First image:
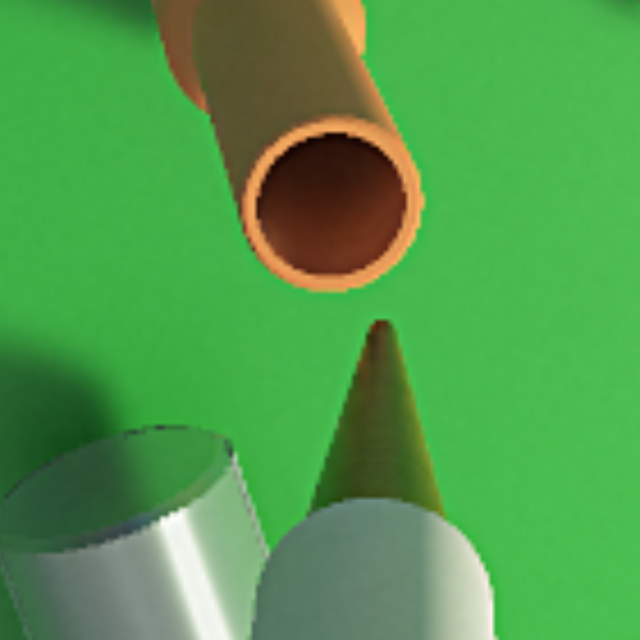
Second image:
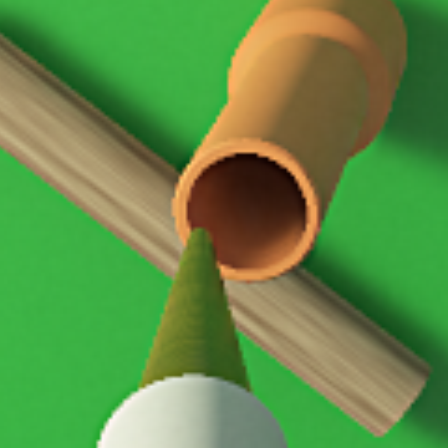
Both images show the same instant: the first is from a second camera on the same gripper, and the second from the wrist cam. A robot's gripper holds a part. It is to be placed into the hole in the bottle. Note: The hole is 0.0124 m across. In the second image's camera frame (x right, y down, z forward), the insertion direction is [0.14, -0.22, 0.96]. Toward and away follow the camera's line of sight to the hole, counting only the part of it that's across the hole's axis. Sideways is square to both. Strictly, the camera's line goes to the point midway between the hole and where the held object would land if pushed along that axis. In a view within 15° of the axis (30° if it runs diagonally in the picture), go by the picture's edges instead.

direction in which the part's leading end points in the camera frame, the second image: [0.00, -0.25, 0.97]
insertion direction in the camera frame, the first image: [-0.14, -0.29, 0.95]
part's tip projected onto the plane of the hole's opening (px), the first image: (347, 243)
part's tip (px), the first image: (382, 333)
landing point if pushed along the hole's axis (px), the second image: (232, 180)
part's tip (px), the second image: (199, 239)

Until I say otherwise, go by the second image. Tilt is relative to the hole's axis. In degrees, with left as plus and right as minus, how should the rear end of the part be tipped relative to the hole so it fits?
+8°

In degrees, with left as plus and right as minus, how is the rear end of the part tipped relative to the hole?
-8°
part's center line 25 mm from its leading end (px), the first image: (378, 443)
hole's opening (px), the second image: (246, 212)
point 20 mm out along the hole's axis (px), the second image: (218, 267)
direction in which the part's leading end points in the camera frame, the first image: [0.00, -0.25, 0.97]
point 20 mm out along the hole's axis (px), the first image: (361, 283)

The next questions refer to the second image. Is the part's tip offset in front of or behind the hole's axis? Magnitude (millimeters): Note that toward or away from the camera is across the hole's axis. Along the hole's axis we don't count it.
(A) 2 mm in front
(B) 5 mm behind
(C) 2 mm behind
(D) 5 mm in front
A

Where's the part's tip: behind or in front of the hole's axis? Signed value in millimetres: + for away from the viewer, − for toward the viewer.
-2
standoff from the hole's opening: 22 mm
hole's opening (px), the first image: (331, 205)
